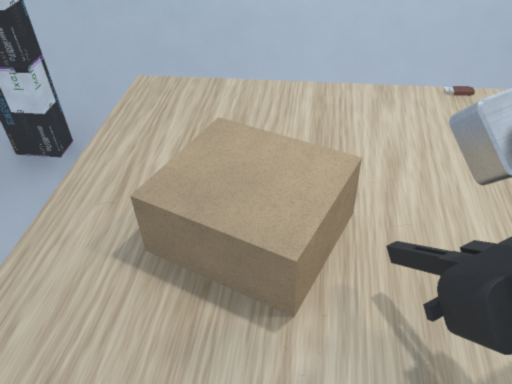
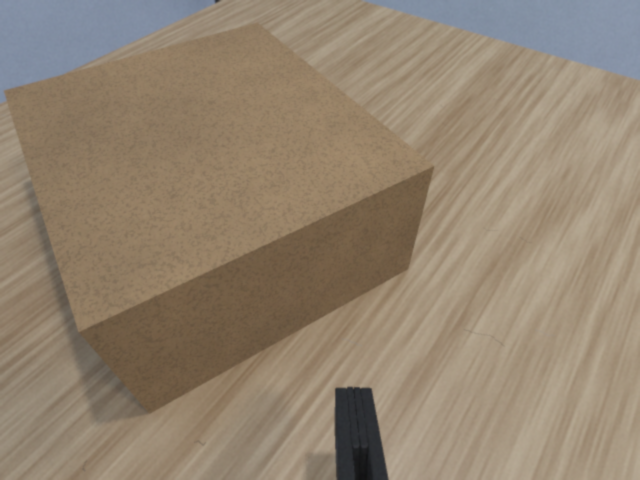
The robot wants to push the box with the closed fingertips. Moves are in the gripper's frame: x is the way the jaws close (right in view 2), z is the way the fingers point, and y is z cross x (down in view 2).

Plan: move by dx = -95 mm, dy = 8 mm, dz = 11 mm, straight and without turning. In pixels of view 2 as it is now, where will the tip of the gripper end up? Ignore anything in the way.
[86, 407]

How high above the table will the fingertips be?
39 mm

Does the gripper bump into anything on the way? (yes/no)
no
